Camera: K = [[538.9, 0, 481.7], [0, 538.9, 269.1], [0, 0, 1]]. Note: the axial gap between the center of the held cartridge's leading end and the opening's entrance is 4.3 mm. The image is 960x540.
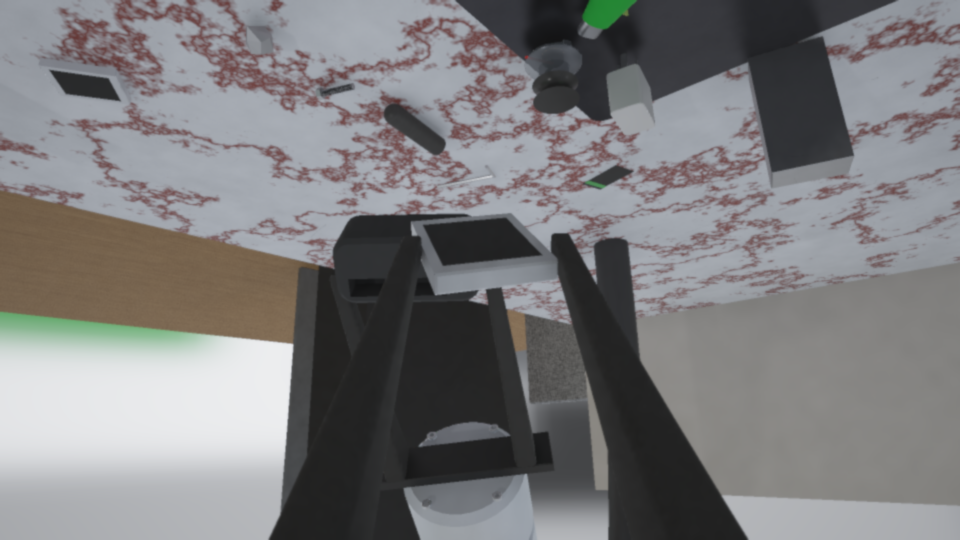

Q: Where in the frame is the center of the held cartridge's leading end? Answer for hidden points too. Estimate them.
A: (461,225)
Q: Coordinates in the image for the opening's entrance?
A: (397,287)
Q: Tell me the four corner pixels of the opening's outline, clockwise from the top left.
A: (347,279), (446,277), (447,295), (350,297)
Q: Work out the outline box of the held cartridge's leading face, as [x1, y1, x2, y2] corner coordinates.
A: [412, 214, 508, 236]
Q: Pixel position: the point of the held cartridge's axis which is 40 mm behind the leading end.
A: (493,270)
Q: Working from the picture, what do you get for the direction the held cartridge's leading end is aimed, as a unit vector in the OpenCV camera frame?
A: [-0.25, -0.39, 0.89]
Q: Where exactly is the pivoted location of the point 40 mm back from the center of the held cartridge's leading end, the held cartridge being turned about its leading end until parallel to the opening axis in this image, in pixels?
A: (459,279)
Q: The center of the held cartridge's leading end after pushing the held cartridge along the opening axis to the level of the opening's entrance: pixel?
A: (462,220)
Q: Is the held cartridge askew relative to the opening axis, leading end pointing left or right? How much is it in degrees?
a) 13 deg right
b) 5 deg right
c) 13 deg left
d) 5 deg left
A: c
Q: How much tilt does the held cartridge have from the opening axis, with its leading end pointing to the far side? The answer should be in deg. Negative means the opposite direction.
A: 6
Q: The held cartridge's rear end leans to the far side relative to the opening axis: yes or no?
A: No
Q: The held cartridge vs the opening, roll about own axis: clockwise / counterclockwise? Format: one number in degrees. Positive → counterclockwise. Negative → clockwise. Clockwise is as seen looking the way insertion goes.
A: -1
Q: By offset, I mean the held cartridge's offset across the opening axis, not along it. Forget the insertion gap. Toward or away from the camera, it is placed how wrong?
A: Too much toward the camera
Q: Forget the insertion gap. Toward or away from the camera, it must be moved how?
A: Away from the camera
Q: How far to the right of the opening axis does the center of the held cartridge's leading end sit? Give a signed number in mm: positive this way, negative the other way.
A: 19
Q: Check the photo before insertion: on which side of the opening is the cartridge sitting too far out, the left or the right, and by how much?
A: The right, 19 mm
